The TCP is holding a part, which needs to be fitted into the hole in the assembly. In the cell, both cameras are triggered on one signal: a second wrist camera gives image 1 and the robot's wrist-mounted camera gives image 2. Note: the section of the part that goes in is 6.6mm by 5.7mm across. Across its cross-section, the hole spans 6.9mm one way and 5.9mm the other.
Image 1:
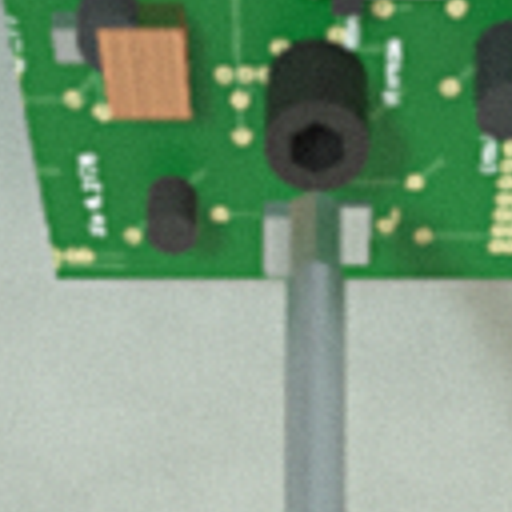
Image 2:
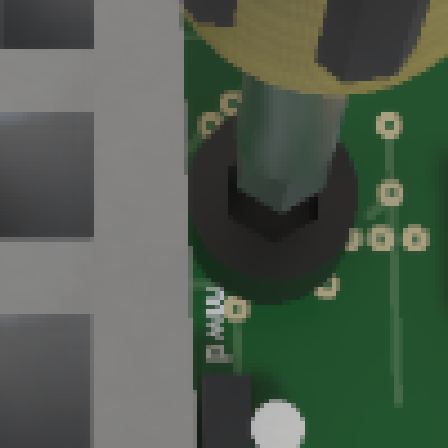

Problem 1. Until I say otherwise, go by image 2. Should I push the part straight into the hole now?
Yes. It's lined up and straight, so slide it straight in.
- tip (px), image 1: (315, 212)
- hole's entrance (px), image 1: (316, 148)
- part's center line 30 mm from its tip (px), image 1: (315, 444)
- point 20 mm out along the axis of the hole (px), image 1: (316, 296)
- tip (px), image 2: (279, 164)
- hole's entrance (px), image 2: (273, 192)
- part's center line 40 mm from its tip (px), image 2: (311, 8)
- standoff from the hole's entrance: 8.8 mm
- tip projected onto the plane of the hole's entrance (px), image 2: (274, 192)
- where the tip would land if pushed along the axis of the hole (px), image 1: (316, 148)
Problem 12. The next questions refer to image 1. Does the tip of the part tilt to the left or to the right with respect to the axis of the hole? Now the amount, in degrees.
right, 0.1°
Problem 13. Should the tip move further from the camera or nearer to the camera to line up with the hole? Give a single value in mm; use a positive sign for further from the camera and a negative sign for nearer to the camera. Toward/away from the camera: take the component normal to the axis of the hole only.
0.0
